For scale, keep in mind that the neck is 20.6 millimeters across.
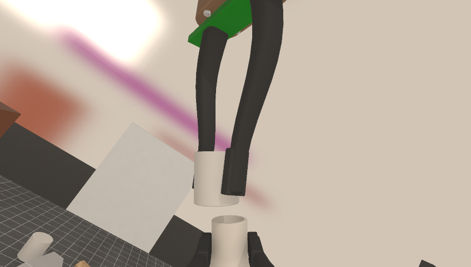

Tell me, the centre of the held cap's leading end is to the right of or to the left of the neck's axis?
left
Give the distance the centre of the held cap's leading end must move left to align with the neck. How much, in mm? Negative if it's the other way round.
-7.1
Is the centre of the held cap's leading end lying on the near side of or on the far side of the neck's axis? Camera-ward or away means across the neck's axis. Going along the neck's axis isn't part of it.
near side
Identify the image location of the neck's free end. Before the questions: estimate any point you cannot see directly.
[229, 219]
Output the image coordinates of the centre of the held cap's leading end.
[216, 202]
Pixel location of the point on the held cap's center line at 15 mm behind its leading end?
[216, 173]
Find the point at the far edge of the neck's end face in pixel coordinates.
[229, 215]
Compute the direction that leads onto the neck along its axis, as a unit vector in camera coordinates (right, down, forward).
[0.01, 0.99, -0.12]
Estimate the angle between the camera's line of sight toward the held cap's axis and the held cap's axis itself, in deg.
80.4
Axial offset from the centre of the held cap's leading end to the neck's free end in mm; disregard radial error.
11.3 mm
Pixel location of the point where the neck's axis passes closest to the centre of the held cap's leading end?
[229, 198]
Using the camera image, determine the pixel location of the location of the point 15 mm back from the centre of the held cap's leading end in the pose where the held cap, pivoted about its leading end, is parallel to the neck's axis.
[216, 173]
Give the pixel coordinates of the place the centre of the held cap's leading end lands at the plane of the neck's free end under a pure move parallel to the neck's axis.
[216, 224]
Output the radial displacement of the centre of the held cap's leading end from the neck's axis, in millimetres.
13.0
